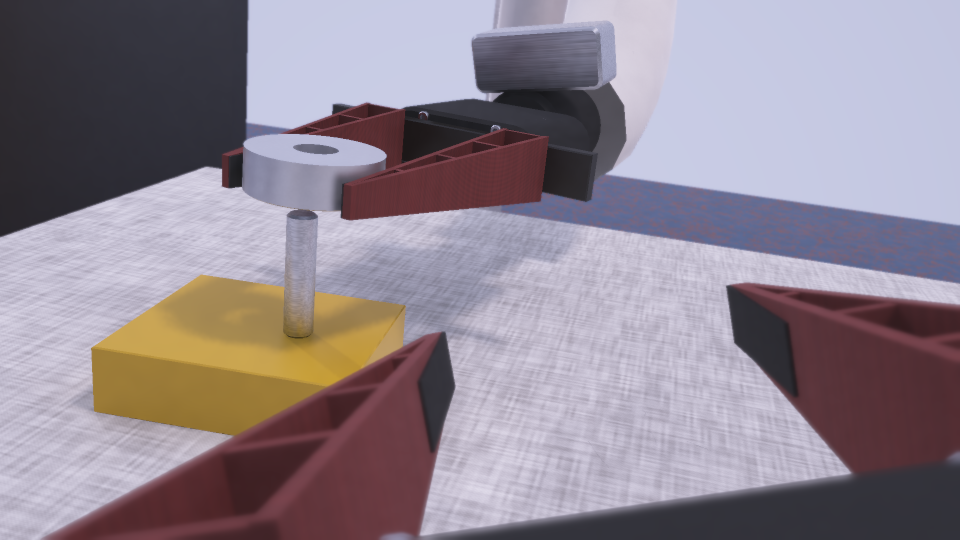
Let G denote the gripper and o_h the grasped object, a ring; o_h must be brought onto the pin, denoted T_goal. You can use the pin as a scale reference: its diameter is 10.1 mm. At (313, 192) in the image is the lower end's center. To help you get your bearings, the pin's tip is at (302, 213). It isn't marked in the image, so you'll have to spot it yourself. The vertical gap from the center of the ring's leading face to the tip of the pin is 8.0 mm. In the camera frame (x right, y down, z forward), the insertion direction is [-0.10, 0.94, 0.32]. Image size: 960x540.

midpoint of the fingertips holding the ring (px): (283, 186)
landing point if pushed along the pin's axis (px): (312, 216)
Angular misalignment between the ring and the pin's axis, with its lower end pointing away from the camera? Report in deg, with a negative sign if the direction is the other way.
0.7
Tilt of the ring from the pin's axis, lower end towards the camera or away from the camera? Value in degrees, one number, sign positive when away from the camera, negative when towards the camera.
0.7
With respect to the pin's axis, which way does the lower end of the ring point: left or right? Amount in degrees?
left, 1.2 deg
